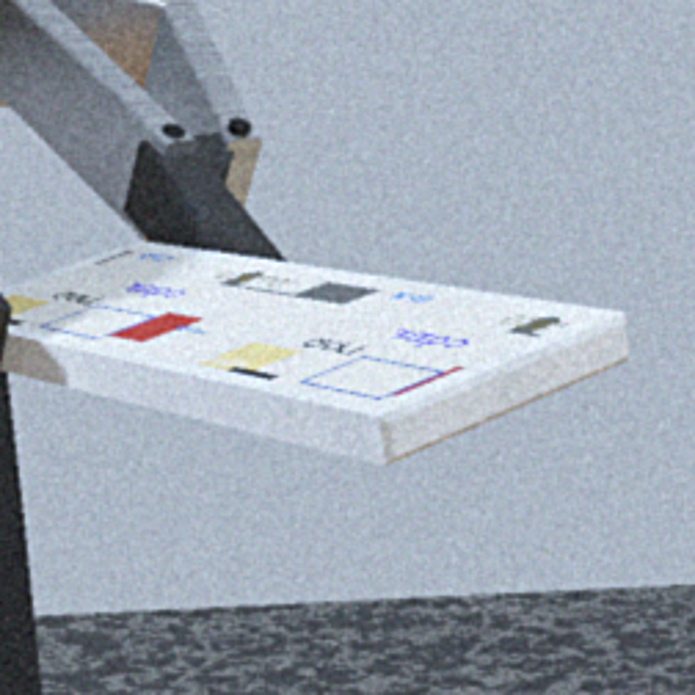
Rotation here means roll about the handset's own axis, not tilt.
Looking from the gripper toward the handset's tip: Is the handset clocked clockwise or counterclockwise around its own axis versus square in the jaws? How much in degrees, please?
10 degrees clockwise
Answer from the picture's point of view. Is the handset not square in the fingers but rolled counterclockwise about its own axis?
yes
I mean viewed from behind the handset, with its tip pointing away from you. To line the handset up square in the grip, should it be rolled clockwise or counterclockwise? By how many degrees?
10 degrees counterclockwise
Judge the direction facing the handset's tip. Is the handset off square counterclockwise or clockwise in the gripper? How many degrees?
10 degrees counterclockwise
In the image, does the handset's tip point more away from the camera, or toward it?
toward
